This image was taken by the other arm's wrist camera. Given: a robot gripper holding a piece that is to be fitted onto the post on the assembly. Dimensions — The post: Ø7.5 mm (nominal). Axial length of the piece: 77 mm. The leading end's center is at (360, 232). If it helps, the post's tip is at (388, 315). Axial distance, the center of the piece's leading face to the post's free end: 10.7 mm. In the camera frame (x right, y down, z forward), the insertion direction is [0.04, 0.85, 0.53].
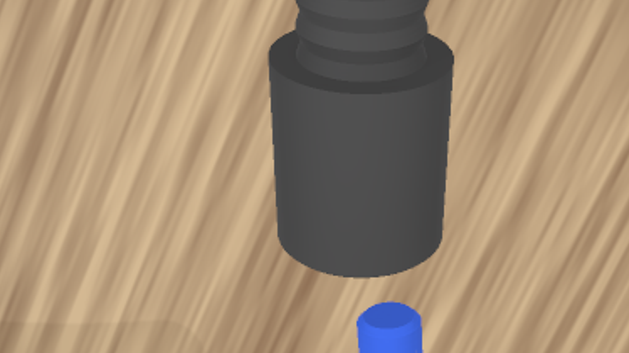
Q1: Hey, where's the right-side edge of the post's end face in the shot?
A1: (413, 313)

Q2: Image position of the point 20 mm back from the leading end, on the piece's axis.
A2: (361, 57)

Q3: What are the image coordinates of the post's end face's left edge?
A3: (363, 316)

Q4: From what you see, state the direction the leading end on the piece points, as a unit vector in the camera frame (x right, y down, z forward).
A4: [-0.04, 0.79, 0.61]

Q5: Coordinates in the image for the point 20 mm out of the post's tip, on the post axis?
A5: (379, 152)

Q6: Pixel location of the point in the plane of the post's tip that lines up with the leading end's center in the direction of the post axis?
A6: (366, 315)

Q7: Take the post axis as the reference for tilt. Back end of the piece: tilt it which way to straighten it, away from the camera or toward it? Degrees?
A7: Away from the camera, 6°

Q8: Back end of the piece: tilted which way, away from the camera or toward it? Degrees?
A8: Toward the camera, 6°

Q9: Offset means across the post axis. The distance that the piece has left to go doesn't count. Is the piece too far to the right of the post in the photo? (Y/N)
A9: N

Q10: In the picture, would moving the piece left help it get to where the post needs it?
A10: No

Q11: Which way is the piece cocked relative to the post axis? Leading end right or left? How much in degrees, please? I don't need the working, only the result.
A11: Left, 4°

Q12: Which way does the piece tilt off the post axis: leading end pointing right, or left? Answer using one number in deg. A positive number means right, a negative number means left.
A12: -4
